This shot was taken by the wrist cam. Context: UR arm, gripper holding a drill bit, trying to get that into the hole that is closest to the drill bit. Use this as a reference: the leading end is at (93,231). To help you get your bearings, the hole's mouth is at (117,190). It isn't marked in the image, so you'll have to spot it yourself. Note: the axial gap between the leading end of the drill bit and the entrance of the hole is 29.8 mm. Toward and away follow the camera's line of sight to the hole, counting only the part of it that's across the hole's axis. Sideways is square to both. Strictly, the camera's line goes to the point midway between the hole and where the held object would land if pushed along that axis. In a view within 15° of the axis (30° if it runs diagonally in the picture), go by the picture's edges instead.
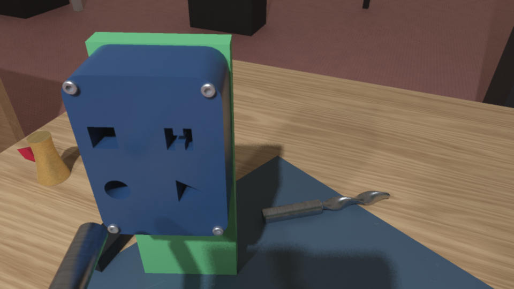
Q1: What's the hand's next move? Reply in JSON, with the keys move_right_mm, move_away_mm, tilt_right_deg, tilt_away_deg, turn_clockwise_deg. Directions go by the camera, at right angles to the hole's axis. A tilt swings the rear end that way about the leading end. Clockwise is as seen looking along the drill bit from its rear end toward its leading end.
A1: {"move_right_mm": 1.7, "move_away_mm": 2.7, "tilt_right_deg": -1, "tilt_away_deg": 8, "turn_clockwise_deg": 0}
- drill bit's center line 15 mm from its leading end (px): (82,257)
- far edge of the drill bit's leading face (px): (90,239)
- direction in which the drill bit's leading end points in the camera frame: [-0.07, -0.48, 0.87]
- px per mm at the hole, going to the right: 2.0
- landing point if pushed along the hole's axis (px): (115,185)
